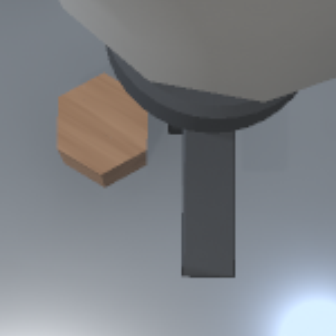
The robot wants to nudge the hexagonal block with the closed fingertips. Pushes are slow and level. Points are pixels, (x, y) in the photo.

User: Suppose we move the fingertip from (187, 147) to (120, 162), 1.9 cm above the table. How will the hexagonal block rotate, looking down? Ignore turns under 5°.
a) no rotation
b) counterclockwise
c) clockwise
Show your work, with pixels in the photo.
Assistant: In the photo, it goes mostly left.
The center of mass is at (104, 132).
The push's line passes below the center of mass.
Pushing left, below the center of mass, turns it clockwise.
Answer: c
